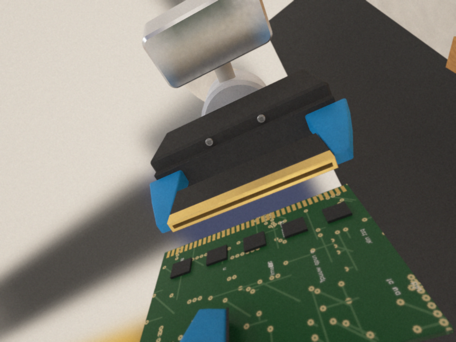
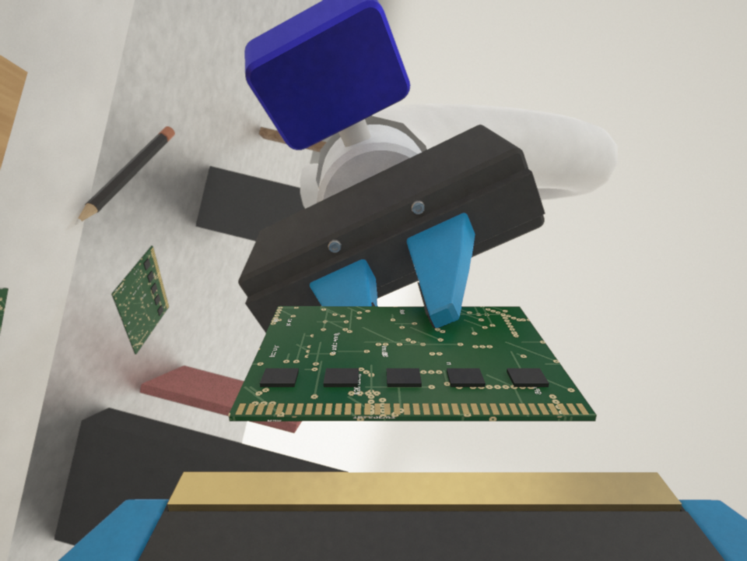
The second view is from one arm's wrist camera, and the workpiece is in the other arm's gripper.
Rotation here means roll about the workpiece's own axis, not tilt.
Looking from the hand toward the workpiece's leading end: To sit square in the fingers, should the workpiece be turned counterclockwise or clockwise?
Clockwise
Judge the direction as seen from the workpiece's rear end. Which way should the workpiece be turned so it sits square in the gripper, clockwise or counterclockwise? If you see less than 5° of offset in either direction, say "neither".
Clockwise
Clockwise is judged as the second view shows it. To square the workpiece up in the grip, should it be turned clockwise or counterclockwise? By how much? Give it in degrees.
Counterclockwise, 25.6°
